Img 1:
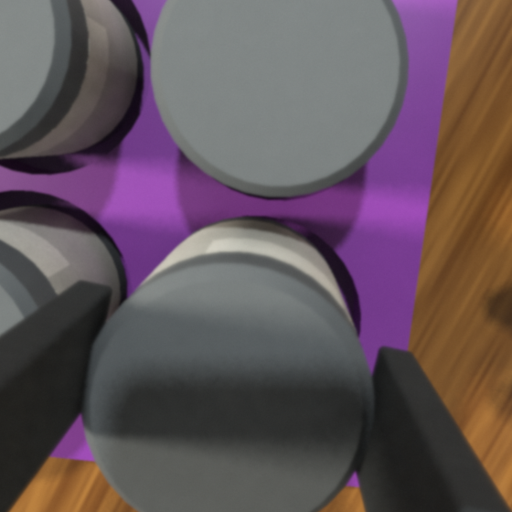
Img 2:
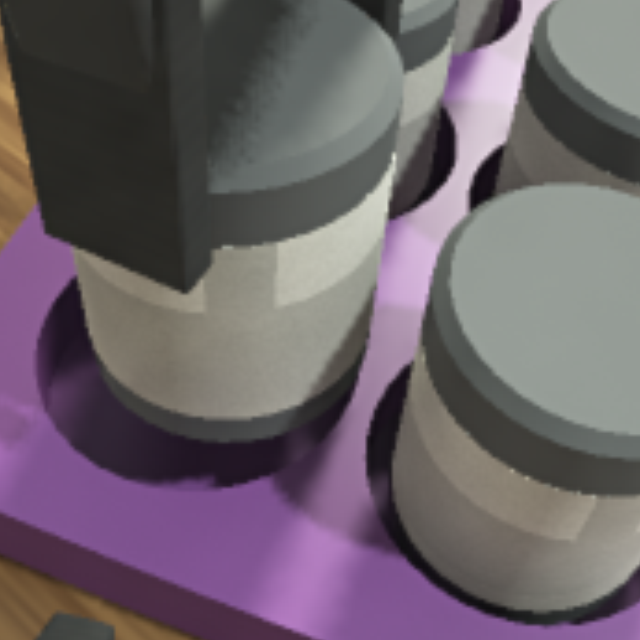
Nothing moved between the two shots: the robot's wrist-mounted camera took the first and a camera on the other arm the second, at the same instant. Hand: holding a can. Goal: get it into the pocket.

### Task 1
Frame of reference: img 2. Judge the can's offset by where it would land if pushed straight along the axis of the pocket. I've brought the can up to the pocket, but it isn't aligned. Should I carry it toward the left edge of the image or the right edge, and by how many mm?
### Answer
The left edge, 5.5 mm
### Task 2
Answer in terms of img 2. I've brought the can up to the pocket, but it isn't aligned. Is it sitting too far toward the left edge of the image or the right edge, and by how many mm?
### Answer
The right edge, 5.5 mm
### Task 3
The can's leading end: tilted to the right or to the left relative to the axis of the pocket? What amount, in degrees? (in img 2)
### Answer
0.0°
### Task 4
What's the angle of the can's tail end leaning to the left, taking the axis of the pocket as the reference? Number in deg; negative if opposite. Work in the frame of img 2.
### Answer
0.0
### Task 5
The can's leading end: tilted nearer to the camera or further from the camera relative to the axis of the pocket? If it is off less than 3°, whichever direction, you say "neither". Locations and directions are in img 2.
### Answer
neither
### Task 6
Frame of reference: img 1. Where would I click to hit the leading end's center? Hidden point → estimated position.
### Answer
[247, 305]
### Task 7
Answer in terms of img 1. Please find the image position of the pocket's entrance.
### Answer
[254, 320]
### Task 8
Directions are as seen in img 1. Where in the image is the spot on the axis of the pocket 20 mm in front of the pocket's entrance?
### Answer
[250, 350]
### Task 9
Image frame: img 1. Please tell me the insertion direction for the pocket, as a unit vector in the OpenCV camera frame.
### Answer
[-0.01, -0.12, 0.99]
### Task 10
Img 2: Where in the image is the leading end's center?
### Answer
[230, 331]
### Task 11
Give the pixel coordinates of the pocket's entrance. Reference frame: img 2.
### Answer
[197, 346]
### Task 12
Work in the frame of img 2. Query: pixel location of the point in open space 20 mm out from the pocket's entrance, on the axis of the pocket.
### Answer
[191, 263]
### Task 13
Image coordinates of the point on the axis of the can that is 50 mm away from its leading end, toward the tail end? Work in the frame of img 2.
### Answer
[223, 79]
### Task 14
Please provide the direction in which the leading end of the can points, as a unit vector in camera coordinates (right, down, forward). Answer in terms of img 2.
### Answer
[-0.02, 0.52, 0.85]
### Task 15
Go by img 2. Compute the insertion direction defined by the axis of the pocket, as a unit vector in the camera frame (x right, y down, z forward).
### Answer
[-0.02, 0.52, 0.85]
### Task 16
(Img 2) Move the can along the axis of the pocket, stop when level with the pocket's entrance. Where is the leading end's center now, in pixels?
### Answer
[230, 346]
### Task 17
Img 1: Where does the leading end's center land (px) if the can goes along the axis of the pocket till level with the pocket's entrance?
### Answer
[248, 300]
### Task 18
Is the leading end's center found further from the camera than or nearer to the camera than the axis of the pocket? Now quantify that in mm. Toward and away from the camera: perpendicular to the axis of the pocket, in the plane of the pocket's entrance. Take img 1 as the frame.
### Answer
nearer, 4.9 mm
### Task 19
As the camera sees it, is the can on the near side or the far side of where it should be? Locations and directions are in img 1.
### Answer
the near side
